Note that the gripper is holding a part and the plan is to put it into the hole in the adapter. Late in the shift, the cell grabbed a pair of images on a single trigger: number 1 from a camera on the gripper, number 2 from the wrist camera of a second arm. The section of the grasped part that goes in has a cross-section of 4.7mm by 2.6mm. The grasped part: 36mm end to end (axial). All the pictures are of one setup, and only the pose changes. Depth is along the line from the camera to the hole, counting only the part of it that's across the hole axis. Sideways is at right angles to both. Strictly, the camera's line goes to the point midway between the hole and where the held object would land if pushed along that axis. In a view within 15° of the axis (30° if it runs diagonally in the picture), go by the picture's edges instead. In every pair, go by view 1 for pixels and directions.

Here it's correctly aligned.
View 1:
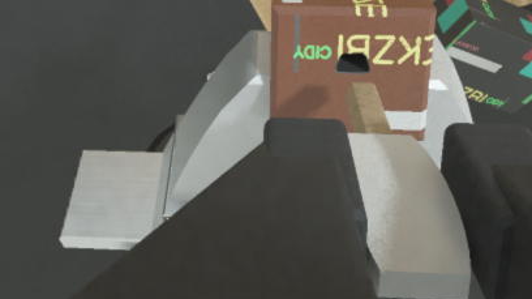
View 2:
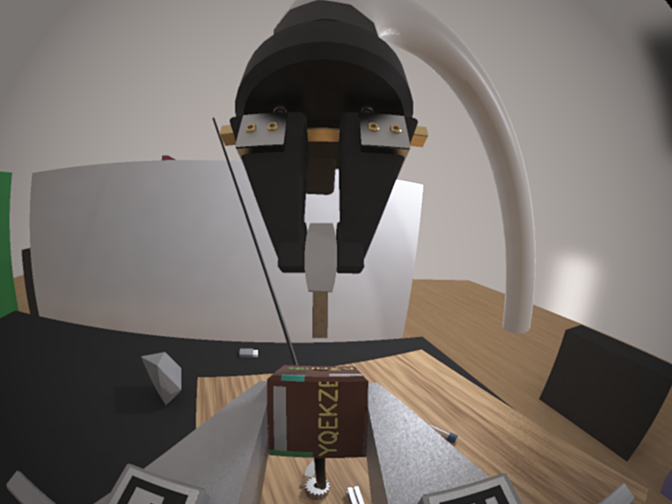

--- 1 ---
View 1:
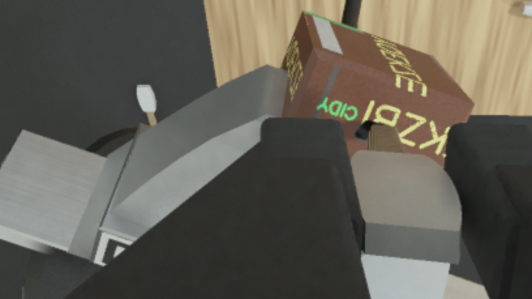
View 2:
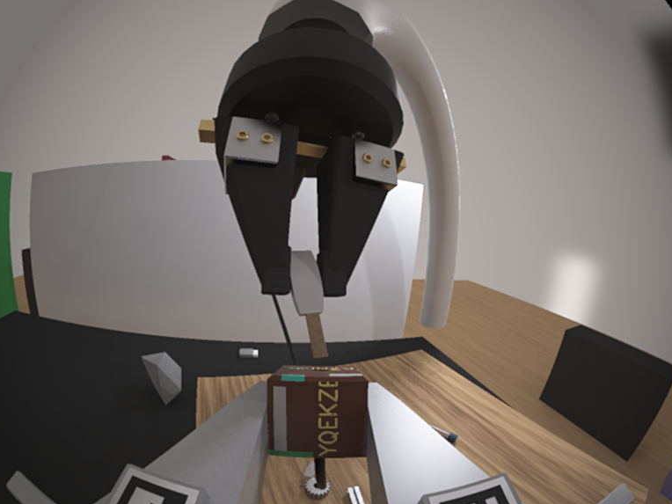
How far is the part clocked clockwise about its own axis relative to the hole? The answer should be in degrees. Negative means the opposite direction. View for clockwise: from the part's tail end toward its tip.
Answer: -19
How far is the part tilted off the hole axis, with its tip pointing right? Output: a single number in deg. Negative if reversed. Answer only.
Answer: 3
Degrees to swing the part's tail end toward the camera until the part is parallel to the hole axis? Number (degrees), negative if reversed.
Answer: -15
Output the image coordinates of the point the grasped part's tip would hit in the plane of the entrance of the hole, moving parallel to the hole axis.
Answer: (378, 123)
